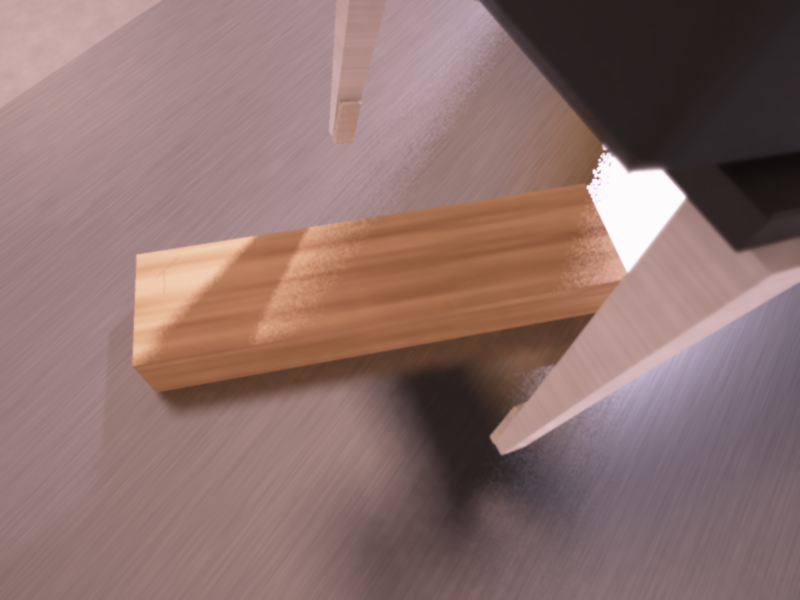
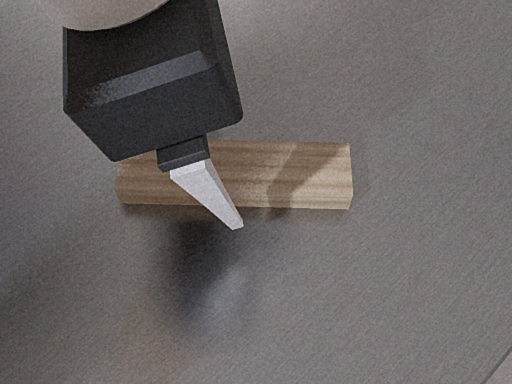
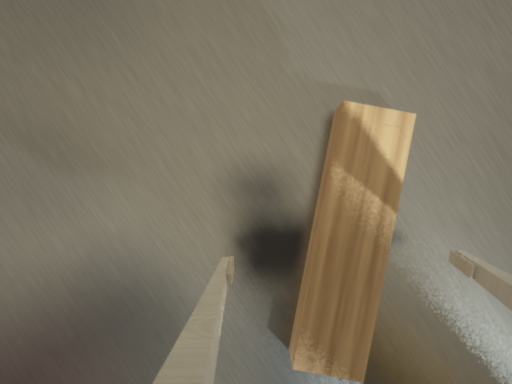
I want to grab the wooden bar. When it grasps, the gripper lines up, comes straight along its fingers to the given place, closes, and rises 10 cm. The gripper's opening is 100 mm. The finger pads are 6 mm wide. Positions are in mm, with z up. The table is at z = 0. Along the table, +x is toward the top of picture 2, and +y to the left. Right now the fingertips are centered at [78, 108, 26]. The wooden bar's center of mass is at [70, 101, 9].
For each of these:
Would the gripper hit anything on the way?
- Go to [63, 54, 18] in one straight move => No
